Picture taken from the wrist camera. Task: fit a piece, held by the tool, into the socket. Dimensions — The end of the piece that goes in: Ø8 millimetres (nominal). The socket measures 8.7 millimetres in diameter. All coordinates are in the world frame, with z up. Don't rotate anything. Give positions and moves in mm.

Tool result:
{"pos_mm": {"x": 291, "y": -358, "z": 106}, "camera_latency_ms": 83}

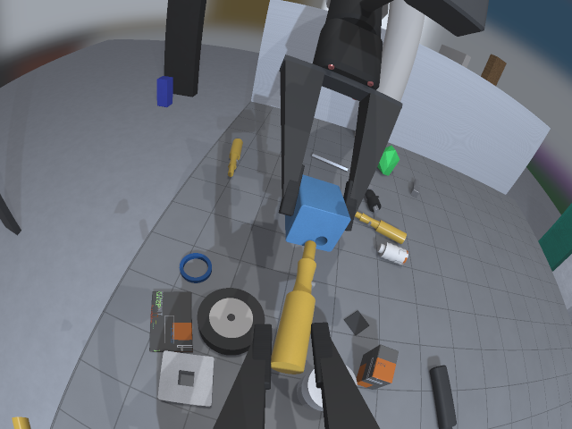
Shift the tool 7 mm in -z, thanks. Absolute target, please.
{"x": 291, "y": -358, "z": 99}
